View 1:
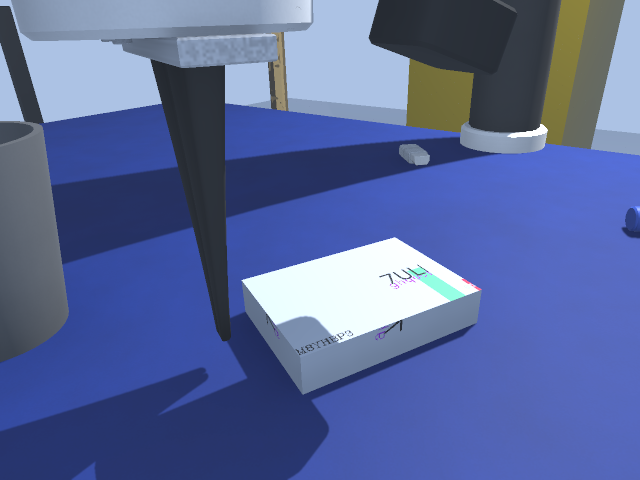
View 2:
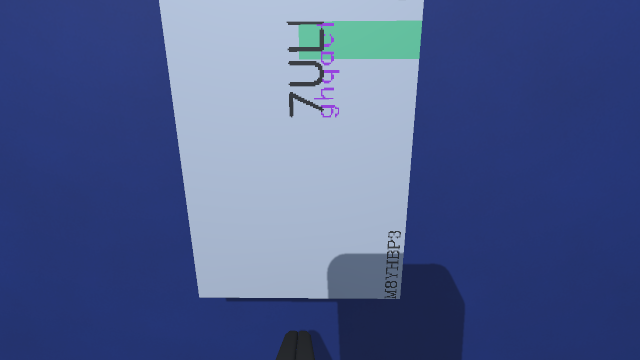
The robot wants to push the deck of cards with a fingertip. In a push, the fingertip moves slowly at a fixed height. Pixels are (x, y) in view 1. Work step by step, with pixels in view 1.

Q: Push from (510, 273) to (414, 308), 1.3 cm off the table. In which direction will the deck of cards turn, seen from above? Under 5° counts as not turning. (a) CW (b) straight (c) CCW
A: Center of mass: (357, 301)
Looking along the push, its line passes 2.3 cm left of the center of mass.
Pushing on the left turns it clockwise.
Answer: a
